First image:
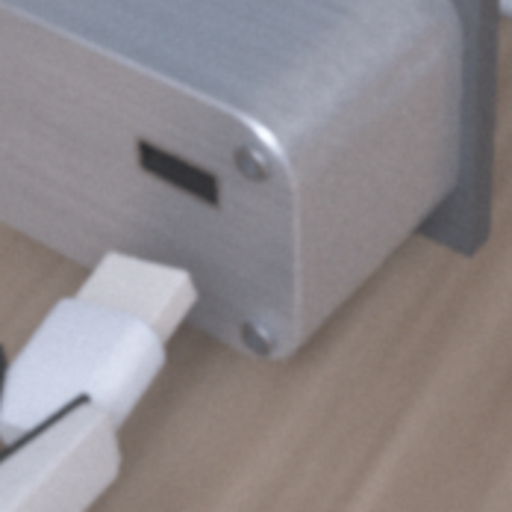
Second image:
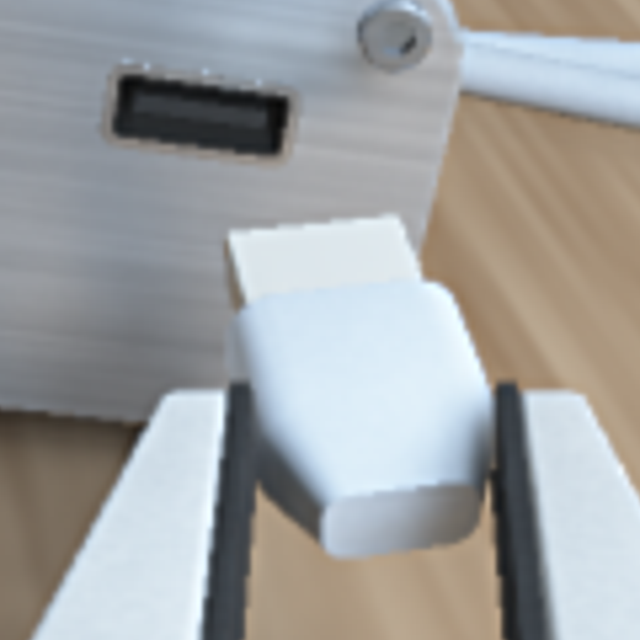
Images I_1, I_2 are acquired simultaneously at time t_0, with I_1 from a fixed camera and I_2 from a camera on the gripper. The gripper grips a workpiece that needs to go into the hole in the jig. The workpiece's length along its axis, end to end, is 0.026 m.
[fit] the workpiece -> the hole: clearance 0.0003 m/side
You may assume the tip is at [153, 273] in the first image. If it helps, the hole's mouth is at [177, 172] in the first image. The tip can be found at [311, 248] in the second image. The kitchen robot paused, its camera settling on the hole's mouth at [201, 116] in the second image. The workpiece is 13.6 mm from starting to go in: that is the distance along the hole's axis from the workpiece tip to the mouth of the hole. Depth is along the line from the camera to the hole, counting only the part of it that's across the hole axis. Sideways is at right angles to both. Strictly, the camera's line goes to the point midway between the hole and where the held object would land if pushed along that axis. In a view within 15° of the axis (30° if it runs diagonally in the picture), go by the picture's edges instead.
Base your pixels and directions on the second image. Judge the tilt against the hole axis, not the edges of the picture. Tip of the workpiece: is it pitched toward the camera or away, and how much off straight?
Toward, 9°
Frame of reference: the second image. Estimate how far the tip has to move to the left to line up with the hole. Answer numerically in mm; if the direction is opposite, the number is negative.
5
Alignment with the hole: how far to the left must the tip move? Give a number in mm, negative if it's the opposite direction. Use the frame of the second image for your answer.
5
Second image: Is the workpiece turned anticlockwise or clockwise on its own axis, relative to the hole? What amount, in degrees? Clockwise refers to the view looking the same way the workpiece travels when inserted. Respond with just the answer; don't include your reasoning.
12° anticlockwise
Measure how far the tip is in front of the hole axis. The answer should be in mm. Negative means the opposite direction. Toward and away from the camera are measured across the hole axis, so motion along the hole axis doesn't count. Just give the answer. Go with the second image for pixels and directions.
-4
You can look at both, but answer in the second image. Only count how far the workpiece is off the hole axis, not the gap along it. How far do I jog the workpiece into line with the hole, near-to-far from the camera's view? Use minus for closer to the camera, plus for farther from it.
-4 mm
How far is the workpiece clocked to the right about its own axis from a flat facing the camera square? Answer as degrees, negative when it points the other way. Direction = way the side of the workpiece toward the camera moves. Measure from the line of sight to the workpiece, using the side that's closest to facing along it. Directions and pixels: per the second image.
15
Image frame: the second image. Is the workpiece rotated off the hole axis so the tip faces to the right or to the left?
Left
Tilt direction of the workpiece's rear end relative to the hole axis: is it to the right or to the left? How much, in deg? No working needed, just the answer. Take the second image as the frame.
3° right
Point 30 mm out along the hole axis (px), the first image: [15, 317]
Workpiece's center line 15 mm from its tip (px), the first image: [84, 368]
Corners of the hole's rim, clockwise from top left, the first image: [138, 138], [216, 176], [218, 206], [140, 167]
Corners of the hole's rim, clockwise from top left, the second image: [119, 72], [292, 96], [280, 159], [110, 135]
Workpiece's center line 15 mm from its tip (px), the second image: [360, 396]
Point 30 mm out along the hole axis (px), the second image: [236, 332]
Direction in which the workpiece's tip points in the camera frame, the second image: [-0.21, -0.65, 0.73]
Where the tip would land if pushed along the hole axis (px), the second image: [290, 159]
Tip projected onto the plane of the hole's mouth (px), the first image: [223, 208]
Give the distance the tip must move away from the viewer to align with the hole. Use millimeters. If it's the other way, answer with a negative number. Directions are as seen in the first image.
2
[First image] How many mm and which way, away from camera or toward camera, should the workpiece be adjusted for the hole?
2 mm away from the camera.
